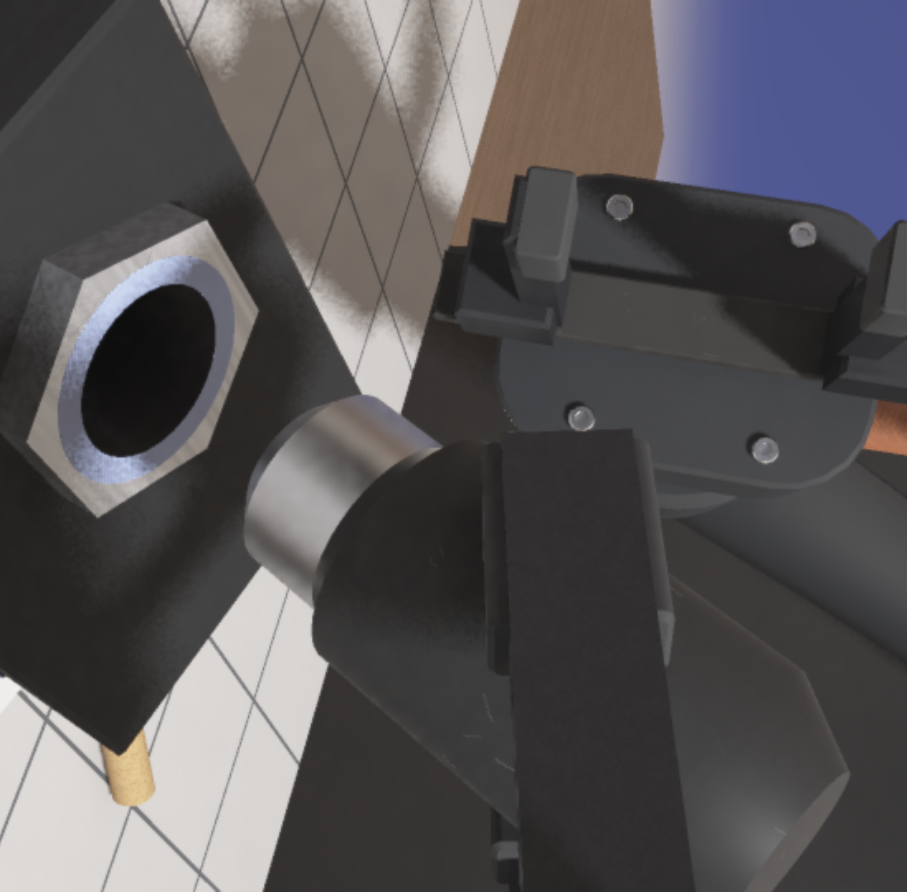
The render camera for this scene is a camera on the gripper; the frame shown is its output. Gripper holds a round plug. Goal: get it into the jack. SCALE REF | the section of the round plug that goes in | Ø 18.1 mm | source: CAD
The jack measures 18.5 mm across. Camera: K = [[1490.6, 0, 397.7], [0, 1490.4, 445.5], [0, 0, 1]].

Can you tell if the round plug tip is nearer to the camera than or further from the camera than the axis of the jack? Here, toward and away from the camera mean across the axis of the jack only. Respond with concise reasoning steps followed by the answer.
Tip at (299, 464), jack at (151, 371)
Gap along the axis ≈ 21.2 mm
Pushed straight in, it lands at (131, 373)
Its miss has a component of 16.1 px nearer to the camera
Scale that way ≈ 6.25 px/mm
Offset = 16.1 / 6.25 = 2.6 mm
So: Nearer
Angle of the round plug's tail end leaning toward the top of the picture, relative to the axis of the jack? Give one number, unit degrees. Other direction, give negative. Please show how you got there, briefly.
Tip at (299, 464)
50 mm back along its center line: (754, 827)
If it were straight, that would be at (808, 741)
The difference has a component of 101.7 px toward the bottom of the picture
At about 13.38 px/mm, that's 101.7 / 13.38 = 7.6 mm
Its tail end leans asin(7.6 / 50) = 9° that way, so its tip points toward the top of the picture
So: -9
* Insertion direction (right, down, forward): [-0.79, -0.41, 0.45]
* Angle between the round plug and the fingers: 46°
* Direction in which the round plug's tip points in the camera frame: [-0.71, -0.54, 0.45]
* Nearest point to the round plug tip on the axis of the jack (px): (317, 461)
